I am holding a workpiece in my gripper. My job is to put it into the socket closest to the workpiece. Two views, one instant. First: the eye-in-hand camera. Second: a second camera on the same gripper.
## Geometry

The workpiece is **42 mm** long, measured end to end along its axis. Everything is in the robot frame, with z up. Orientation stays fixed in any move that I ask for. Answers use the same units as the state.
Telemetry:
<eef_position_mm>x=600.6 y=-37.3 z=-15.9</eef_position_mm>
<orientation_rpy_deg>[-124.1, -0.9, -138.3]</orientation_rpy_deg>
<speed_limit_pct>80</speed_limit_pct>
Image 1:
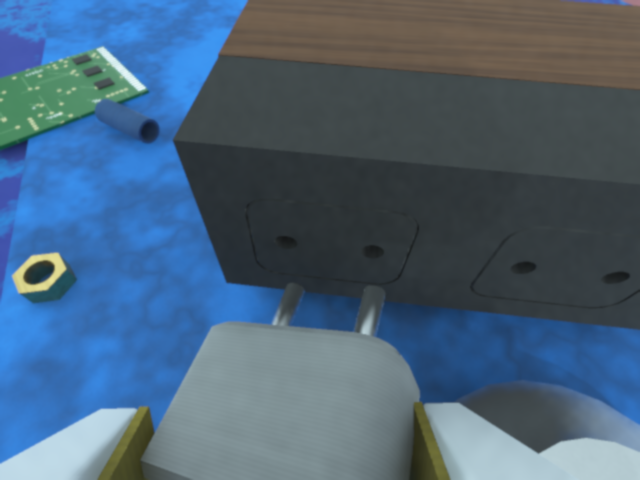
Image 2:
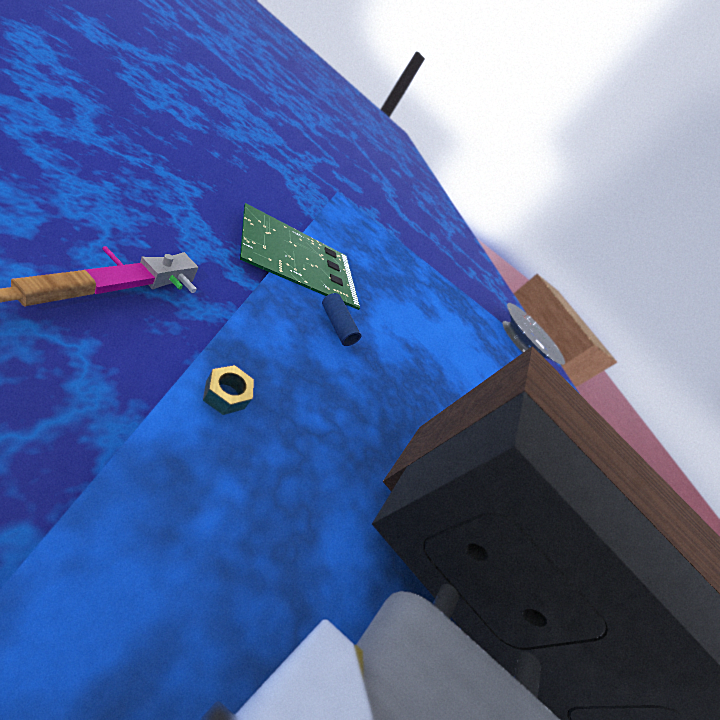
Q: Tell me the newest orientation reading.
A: [-124.1, -0.9, -138.3]
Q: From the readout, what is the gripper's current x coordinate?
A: 600.6 mm
